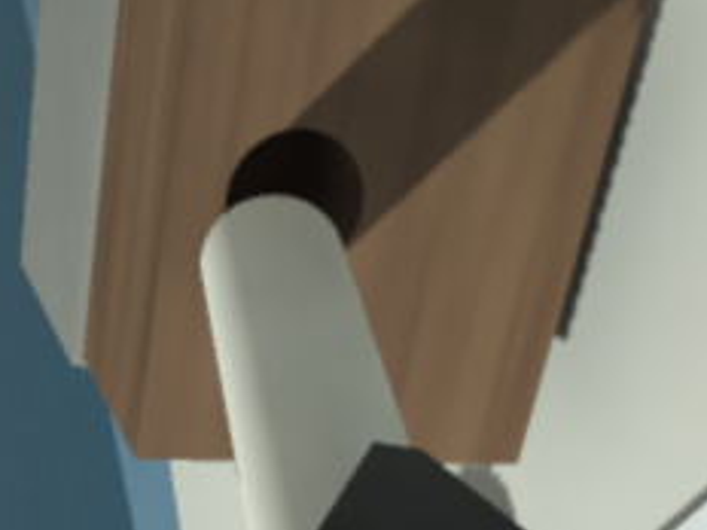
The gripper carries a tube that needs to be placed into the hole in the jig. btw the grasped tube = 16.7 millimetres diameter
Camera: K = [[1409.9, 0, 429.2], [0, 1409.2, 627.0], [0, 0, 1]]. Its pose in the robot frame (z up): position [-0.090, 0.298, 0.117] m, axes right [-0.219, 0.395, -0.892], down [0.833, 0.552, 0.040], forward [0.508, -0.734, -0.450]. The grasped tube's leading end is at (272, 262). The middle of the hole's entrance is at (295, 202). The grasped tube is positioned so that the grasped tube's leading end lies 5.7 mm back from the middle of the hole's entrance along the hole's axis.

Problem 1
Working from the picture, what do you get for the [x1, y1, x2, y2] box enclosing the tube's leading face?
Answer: [201, 195, 342, 325]

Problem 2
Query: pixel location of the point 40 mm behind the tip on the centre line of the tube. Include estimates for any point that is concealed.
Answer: (324, 460)

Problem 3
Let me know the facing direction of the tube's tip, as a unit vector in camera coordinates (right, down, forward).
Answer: [-0.20, -0.67, 0.72]

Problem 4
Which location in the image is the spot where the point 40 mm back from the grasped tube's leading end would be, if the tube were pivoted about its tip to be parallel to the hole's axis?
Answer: (403, 413)

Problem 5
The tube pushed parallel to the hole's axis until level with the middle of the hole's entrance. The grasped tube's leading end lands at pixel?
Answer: (258, 245)

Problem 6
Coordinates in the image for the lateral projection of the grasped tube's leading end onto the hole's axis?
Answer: (311, 218)

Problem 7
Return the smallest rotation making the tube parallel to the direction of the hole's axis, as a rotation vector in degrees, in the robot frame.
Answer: [-10, 0, 8]

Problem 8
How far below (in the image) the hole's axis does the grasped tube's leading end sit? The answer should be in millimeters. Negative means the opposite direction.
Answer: +5

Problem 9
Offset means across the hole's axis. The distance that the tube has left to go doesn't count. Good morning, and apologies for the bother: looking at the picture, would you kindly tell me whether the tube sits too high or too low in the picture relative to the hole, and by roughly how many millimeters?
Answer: Too low, by 5 mm

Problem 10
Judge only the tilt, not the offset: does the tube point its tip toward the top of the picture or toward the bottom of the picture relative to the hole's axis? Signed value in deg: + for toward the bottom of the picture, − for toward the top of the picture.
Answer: -6

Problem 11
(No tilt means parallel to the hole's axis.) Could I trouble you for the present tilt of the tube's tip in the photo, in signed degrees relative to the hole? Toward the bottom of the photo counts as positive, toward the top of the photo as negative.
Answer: -6°

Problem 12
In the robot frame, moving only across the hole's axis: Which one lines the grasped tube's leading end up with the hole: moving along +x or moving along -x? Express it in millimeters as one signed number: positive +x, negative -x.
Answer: -6

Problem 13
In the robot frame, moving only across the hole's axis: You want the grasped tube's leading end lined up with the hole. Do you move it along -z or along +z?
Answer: -z

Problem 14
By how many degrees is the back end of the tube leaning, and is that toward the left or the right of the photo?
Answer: 11°, toward the left.
